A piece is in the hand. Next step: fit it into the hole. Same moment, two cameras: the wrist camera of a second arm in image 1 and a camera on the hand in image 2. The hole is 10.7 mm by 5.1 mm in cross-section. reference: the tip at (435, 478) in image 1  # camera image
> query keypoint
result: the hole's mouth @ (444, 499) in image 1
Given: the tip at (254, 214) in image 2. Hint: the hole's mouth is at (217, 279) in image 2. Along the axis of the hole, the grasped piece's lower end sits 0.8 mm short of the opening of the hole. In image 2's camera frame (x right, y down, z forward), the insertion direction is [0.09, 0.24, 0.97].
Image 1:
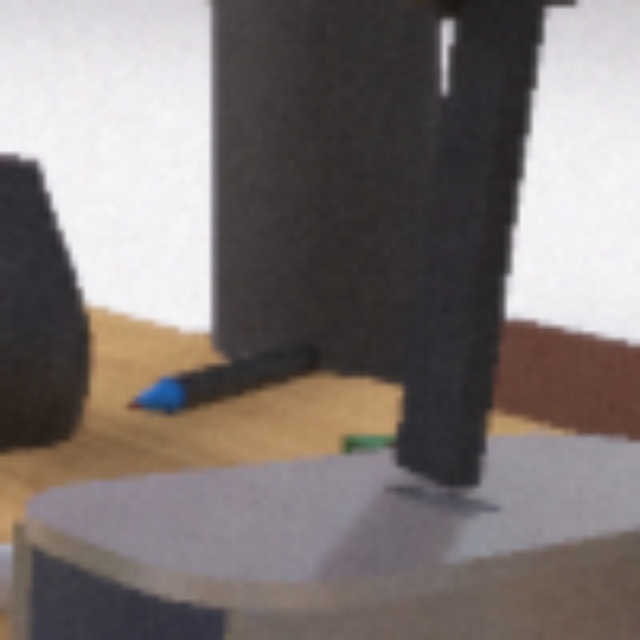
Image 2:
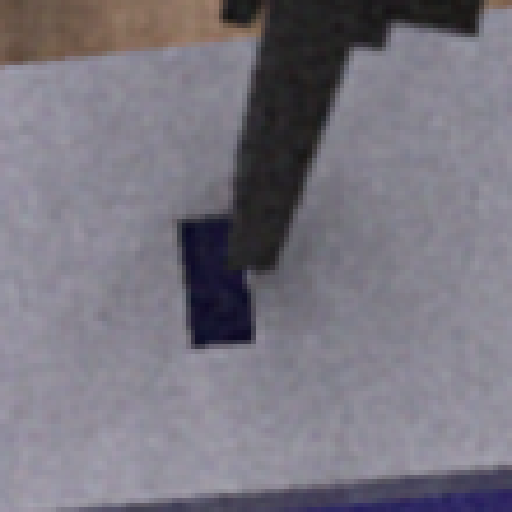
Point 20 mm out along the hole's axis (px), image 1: (461, 286)
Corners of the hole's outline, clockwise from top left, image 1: (384, 490), (423, 485), (505, 508), (466, 514)
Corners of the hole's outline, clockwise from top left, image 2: (177, 217), (241, 210), (257, 342), (192, 348)
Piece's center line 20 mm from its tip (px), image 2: (273, 143)
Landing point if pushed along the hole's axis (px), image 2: (254, 217)
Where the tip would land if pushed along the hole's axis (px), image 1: (434, 485)
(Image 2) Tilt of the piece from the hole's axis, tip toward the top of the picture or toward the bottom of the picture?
Up
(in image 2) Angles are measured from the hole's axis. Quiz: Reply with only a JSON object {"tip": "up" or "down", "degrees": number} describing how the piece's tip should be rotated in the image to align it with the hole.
{"tip": "down", "degrees": 2}
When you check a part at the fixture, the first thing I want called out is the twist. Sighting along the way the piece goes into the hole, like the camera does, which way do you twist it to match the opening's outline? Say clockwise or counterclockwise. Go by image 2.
counterclockwise
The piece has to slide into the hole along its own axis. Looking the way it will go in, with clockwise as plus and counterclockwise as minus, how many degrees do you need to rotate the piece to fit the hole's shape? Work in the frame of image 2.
-11°
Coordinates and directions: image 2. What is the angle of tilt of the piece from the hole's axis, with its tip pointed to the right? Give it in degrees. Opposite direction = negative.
-3
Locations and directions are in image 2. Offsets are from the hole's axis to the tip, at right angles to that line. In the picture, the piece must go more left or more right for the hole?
More left
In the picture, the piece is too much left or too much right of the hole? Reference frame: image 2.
Too much right
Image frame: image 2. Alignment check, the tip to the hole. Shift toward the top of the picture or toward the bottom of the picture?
Down
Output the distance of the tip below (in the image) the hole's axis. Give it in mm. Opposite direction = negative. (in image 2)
-5.0
